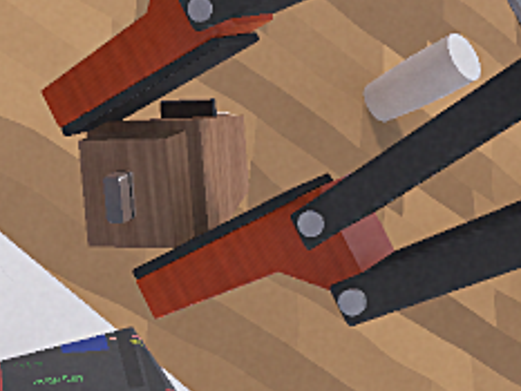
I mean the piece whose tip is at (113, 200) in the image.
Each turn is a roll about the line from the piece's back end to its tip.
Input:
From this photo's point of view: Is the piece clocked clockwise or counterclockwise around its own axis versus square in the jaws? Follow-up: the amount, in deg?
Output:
clockwise, 26°

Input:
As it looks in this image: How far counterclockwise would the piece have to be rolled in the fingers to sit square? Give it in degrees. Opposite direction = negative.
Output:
+26

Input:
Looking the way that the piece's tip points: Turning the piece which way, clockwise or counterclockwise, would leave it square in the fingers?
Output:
clockwise

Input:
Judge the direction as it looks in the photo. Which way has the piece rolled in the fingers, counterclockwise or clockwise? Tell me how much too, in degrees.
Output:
clockwise, 26°
